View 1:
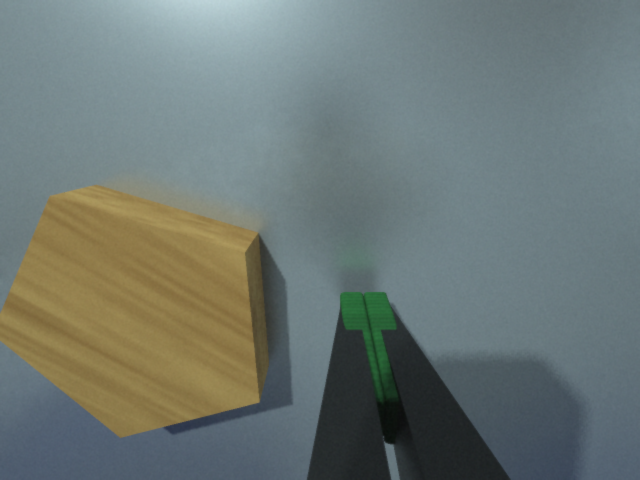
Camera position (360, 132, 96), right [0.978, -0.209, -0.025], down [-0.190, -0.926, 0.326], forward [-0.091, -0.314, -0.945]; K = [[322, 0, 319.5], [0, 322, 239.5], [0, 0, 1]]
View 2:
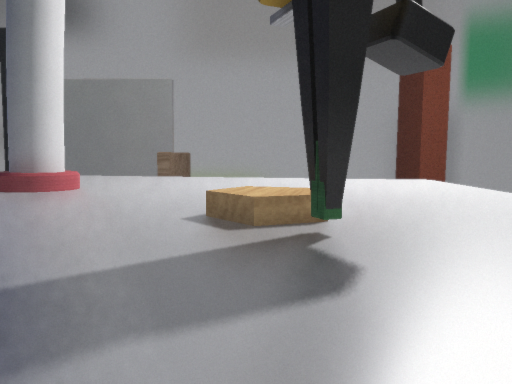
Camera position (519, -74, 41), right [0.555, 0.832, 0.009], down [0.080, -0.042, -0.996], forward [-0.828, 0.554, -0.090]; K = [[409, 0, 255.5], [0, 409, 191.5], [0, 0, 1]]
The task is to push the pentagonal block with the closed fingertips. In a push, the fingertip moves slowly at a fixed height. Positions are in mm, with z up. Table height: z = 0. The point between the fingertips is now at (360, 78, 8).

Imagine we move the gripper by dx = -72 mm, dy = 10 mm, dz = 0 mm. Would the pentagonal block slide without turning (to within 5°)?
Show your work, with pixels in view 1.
The push goes from (362, 308) to (135, 318).
In view 1, it goes mostly left.
The center of mass is at (150, 317).
The push's line passes through the center of mass.
Pushing left, through the center of mass, slides it with almost no turn.
Answer: Yes

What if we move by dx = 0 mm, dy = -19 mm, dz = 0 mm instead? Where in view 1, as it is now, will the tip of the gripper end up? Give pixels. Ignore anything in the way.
(372, 357)

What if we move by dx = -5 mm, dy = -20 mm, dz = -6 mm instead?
(354, 350)
